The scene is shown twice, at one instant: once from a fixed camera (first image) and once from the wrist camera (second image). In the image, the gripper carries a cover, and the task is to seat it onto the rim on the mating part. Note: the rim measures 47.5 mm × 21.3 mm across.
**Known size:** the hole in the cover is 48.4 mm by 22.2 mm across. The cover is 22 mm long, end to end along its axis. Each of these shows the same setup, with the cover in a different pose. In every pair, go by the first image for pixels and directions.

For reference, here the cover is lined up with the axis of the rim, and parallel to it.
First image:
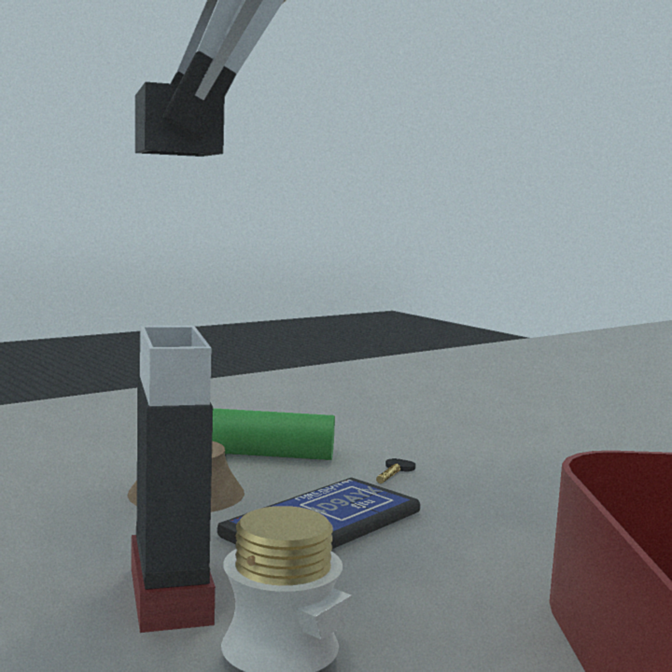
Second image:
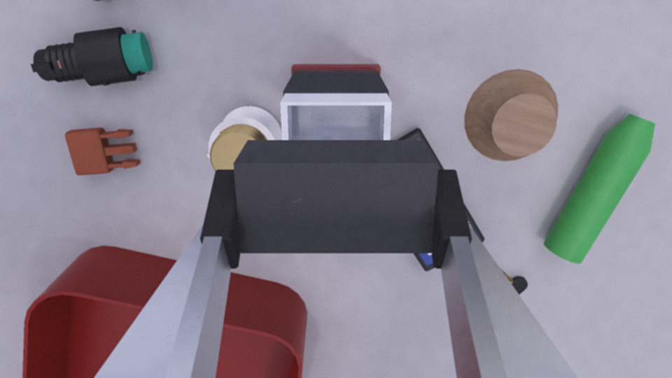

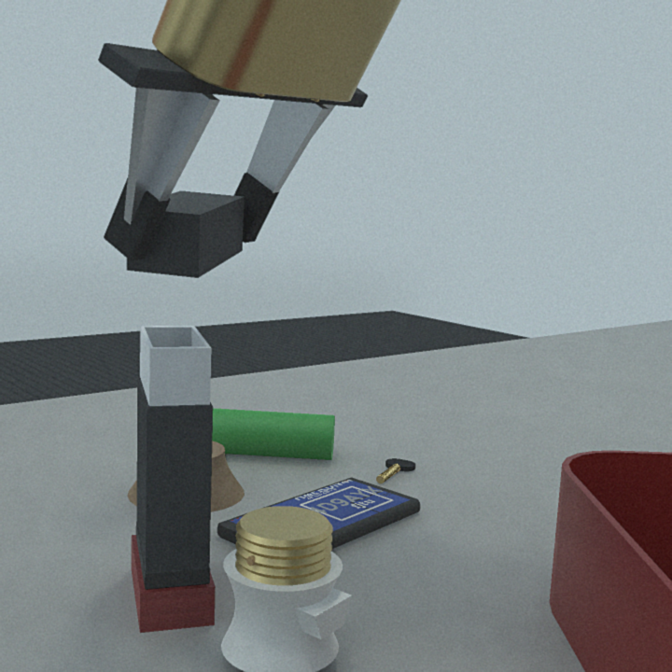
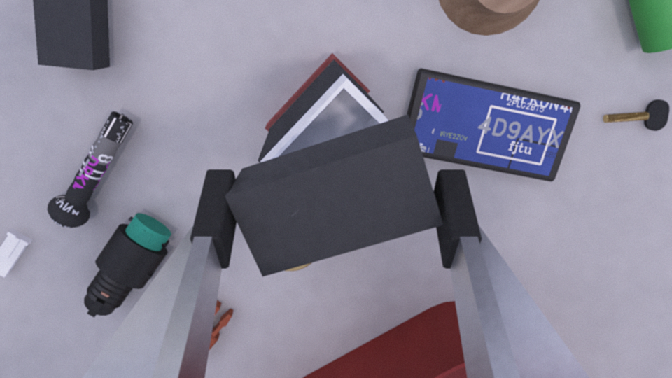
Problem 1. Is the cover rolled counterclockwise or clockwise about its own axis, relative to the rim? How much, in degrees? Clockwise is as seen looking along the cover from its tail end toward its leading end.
27° clockwise
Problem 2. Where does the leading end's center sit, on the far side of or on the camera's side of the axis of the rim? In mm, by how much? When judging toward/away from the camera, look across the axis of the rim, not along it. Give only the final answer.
0.9 mm to the far side
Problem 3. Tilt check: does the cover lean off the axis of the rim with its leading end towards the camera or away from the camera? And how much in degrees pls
7° away
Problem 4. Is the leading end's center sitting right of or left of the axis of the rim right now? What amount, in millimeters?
5.0 mm right
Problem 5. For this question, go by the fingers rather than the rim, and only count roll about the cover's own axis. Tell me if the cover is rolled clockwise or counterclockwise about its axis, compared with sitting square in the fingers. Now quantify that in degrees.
19° counterclockwise
